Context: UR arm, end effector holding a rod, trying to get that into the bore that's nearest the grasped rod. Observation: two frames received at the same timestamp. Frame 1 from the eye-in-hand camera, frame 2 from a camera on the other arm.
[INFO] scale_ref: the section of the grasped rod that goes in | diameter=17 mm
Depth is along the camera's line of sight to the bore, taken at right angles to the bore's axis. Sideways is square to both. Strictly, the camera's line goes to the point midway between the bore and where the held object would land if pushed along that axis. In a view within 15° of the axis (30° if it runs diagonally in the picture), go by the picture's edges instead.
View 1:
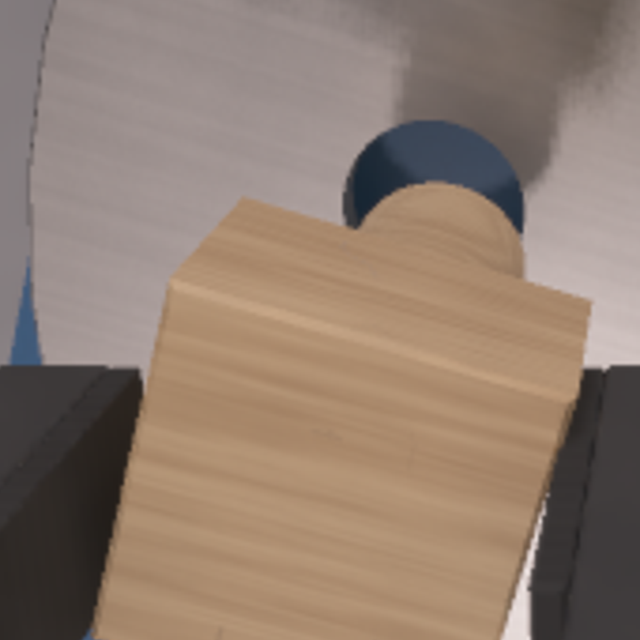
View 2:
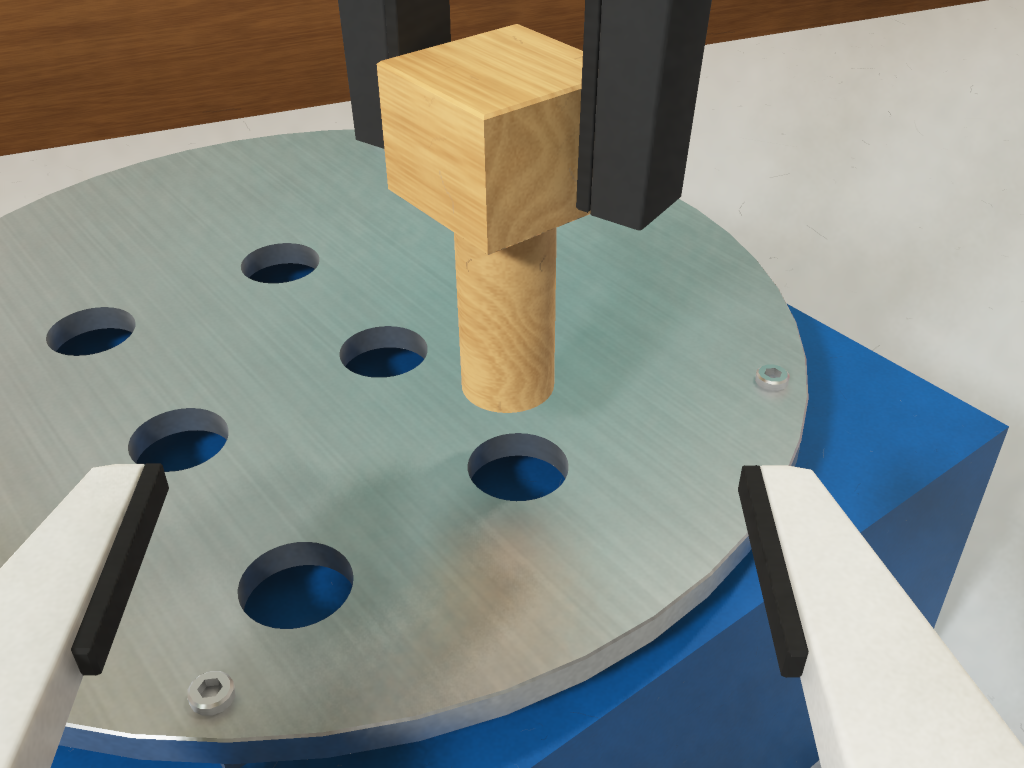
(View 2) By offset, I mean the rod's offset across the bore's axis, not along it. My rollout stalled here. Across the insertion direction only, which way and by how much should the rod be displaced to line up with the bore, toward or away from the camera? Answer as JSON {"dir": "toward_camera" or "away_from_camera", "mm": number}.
{"dir": "toward_camera", "mm": 2.5}

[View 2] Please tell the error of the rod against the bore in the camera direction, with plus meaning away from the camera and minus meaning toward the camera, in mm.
+2.5 mm

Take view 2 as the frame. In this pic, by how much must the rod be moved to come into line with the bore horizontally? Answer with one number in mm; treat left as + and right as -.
-1.8 mm

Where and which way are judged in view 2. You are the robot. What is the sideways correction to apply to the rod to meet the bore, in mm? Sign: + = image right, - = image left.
+1.8 mm

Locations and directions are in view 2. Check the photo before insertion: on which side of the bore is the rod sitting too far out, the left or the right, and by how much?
The left, 1.8 mm
